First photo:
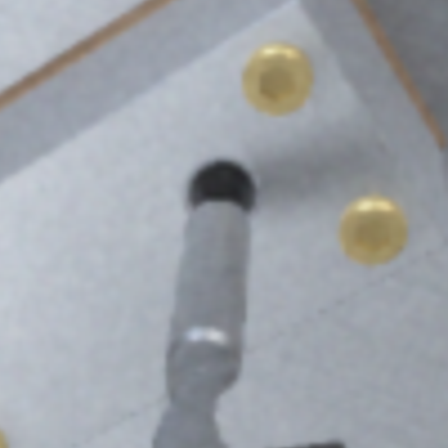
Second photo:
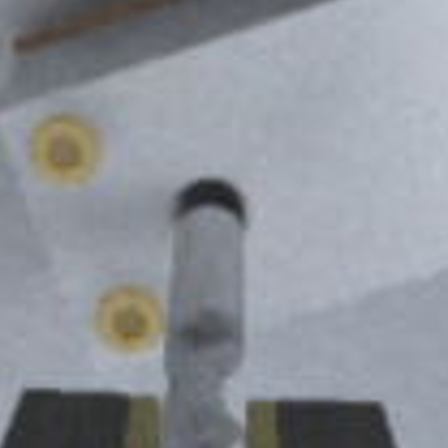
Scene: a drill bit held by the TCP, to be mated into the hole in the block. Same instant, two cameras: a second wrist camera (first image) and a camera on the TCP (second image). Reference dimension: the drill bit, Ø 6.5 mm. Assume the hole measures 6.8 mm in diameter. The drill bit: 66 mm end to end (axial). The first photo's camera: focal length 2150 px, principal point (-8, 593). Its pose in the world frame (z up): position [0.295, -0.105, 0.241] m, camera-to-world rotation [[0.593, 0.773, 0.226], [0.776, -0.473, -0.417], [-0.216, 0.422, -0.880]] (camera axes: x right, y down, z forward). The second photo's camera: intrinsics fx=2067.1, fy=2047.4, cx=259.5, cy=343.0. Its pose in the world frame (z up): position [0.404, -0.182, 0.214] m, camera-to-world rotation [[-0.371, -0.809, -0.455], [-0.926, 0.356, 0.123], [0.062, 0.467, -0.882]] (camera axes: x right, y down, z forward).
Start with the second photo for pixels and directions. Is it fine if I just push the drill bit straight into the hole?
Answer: Yes. It's lined up and straight, so push it straight in.
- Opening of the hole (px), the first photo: (222, 195)
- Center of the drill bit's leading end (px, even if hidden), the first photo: (218, 229)
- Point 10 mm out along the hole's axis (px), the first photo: (217, 236)
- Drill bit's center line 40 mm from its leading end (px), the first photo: (196, 423)
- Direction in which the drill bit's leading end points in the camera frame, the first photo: [0.13, -0.53, 0.84]
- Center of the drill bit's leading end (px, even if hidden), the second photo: (209, 238)
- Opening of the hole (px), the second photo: (209, 213)
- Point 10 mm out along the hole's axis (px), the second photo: (209, 243)
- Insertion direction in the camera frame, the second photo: [-0.02, -0.34, 0.94]
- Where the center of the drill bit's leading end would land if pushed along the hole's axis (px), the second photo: (210, 213)
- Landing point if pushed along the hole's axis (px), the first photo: (222, 196)
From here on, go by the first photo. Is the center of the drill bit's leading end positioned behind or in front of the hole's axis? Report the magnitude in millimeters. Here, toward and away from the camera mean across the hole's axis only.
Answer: Behind, 0.1 mm
